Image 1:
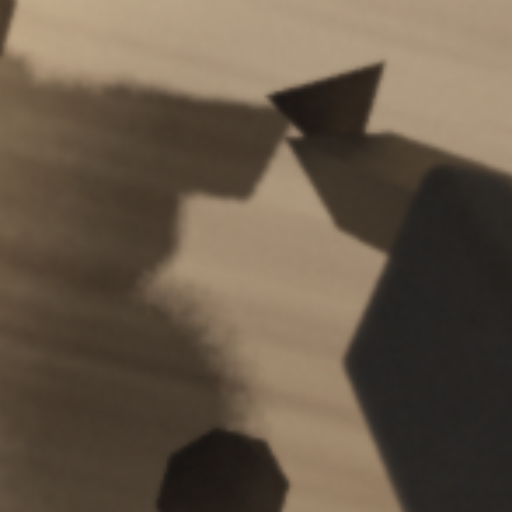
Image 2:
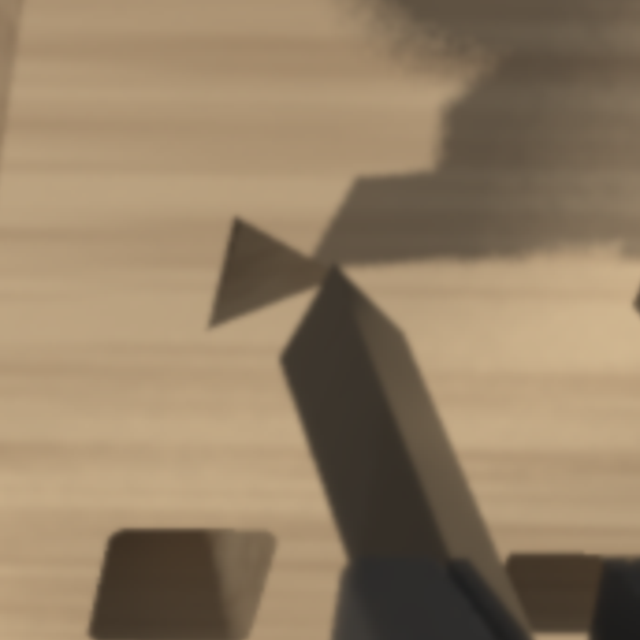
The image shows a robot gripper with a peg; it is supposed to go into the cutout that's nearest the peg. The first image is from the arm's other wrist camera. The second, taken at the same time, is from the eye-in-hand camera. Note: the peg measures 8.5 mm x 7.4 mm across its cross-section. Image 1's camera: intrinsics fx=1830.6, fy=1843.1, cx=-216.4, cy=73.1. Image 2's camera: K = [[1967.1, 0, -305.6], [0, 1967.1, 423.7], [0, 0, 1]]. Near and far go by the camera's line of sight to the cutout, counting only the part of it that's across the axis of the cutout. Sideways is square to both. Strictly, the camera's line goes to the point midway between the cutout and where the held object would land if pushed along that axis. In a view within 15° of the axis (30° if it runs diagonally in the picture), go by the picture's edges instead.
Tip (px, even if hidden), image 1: (335, 165)
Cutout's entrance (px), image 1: (333, 113)
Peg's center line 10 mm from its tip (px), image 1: (388, 187)
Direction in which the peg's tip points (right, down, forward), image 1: [-0.08, -0.11, 0.99]
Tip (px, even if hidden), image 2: (336, 313)
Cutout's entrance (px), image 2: (261, 275)
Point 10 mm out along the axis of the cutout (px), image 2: (292, 361)
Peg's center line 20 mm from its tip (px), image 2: (415, 516)
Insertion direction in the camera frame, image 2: [0.01, -0.66, 0.75]
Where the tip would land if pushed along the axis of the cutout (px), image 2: (306, 236)
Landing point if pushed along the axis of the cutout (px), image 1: (293, 147)
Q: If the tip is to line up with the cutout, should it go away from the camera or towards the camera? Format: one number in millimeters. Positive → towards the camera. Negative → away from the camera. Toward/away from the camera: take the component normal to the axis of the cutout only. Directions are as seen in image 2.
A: -2.0
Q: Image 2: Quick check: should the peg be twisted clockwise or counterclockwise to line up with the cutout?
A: counterclockwise
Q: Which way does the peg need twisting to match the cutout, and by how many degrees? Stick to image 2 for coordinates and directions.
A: Counterclockwise, 13°
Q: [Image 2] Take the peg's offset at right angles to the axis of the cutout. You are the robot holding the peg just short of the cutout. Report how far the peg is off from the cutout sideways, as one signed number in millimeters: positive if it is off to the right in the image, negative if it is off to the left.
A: +3.8 mm
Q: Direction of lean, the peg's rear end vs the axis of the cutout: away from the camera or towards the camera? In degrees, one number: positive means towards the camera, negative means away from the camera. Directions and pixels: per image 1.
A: 0
